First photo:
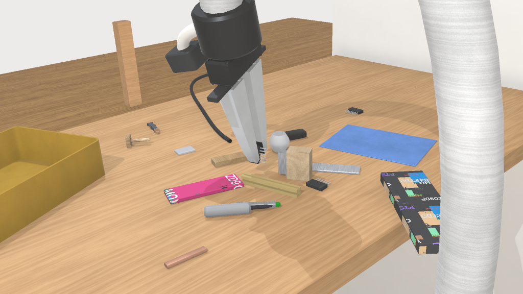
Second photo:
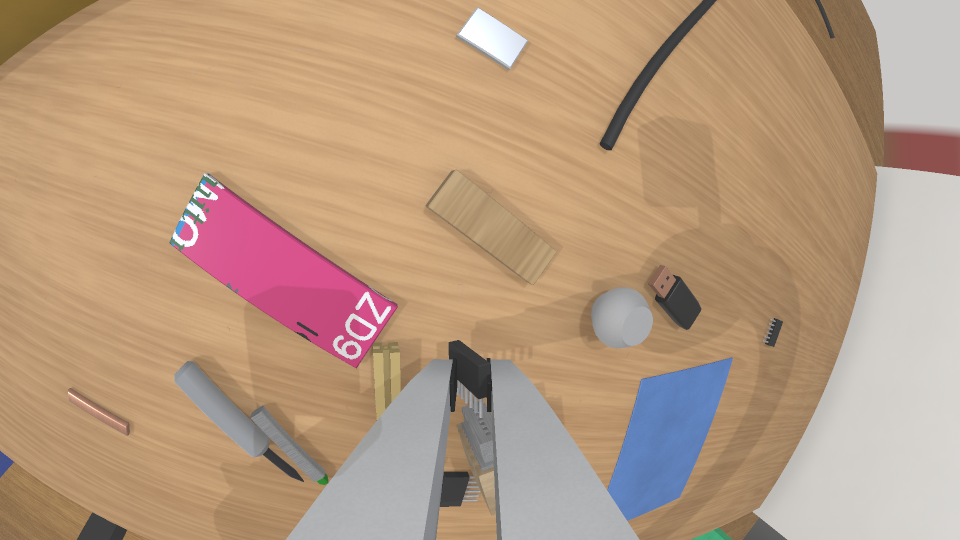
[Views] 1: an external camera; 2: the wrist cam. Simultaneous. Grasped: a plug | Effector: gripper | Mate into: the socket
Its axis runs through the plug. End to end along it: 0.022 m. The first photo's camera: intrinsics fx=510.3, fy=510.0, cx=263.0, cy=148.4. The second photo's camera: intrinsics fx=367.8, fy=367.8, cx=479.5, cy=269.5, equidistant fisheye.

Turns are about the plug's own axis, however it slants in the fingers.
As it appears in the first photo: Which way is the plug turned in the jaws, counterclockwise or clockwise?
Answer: Clockwise
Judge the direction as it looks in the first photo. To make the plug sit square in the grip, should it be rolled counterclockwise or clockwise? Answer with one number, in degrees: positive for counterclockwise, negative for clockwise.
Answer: 29.7
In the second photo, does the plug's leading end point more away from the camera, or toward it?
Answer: Away
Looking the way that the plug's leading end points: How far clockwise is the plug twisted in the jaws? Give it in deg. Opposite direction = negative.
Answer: -29.7
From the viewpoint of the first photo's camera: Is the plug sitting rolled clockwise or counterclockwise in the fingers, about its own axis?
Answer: Clockwise
